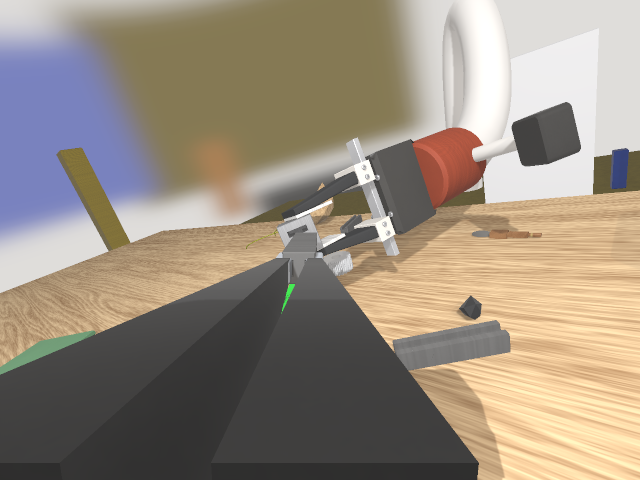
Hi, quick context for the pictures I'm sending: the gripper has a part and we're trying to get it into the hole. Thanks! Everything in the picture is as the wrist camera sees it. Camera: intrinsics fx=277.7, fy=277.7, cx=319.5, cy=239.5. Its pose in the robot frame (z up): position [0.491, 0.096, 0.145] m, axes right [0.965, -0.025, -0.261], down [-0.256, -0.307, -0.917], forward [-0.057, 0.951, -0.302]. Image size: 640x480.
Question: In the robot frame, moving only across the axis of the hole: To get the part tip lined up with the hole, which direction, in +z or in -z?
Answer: +z
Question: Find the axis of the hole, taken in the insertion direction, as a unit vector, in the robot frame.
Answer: [-0.12, 0.98, -0.15]
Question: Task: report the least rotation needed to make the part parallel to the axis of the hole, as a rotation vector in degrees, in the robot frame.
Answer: [1, 1, 6]
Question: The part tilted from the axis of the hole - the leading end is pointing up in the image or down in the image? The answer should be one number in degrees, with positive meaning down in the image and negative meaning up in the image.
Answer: -1
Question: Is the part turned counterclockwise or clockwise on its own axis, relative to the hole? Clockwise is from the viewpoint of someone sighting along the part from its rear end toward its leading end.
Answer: clockwise
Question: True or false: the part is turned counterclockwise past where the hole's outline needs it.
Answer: False
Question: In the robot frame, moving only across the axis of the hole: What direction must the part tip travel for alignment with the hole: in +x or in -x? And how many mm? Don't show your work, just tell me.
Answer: -x, 3 mm
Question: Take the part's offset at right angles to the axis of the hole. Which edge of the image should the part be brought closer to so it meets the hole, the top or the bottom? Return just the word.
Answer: top
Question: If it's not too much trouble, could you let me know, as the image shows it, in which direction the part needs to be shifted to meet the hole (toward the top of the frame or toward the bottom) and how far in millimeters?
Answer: Toward the top of the frame, 2 mm
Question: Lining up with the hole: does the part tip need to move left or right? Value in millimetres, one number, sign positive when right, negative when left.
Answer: -4
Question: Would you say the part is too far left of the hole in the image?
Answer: No
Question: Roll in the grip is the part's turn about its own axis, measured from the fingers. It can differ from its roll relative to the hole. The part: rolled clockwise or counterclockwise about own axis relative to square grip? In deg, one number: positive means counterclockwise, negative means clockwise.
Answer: 0
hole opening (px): (300, 237)
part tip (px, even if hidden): (306, 242)
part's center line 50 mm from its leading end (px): (301, 259)
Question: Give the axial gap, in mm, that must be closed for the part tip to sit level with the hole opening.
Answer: Hard to tell when looking along the axis: roughly 8 to 29 mm. A look from the side would help.
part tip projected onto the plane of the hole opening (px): (305, 240)
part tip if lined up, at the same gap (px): (301, 239)
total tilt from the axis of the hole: 6 degrees
